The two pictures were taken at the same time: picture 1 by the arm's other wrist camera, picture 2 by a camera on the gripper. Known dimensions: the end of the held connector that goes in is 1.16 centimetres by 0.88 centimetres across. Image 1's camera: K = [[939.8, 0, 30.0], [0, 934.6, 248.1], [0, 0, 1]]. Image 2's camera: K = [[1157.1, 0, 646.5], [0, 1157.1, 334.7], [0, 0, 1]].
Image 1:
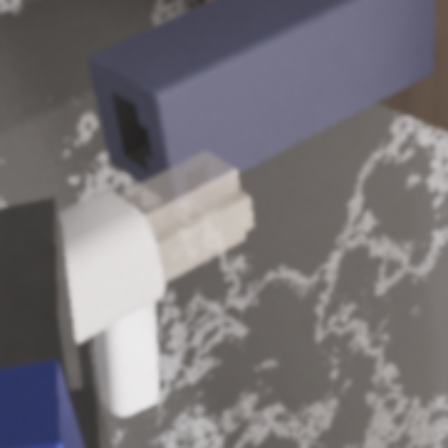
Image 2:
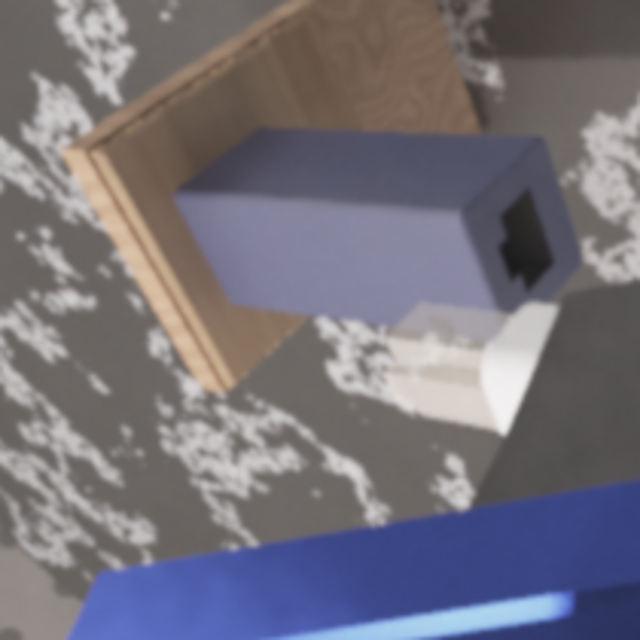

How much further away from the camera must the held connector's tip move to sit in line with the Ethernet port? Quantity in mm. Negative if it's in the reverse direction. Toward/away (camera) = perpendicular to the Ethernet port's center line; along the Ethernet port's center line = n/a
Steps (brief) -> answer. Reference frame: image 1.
Image 1: tip at [227, 194], Ethernet port at [129, 131]
Image 2: tip at [418, 358], Ethernet port at [528, 240]
Let g be the gap along the axis, d the offset away from image 1's camera, and s the offset downward in image 1
s ≈ 14.5 mm
In image 1 it looks -8.1 mm out along the axis: 0.92 g + 0.4 d - 0.02 s = -8.1
In image 2 it looks 14.8 mm across the axis (down is positive): -0.95 d - 0.3 s = 14.8
Solving: g = 0.3 mm, d = -20.2 mm
=> 20.2

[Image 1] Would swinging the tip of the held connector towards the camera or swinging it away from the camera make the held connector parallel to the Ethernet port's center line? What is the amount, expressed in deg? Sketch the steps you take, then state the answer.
If it were straight, the held connector would be seen about 63° from end-on
It's seen about 63° from end-on
Its back end leans 63 - 63 = 0°
=> 0 deg

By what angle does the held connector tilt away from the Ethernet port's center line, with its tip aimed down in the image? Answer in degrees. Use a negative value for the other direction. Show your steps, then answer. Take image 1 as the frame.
Tip at [227, 194]
20 mm back along its center line: [102, 259]
If it were straight, that would be at [102, 259]
The difference has a component of 0.0 px down in the image
At about 7.64 px/mm, that's 0.0 / 7.64 = 0.0 mm
Its back end leans asin(0.0 / 20) = 0° that way
=> 0
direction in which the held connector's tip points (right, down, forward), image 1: [0.86, -0.44, 0.25]
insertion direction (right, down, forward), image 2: [-0.86, -0.11, 0.50]
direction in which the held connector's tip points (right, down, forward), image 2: [-0.86, -0.11, 0.50]
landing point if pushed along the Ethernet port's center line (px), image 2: [417, 358]
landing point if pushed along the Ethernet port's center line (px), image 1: [227, 194]
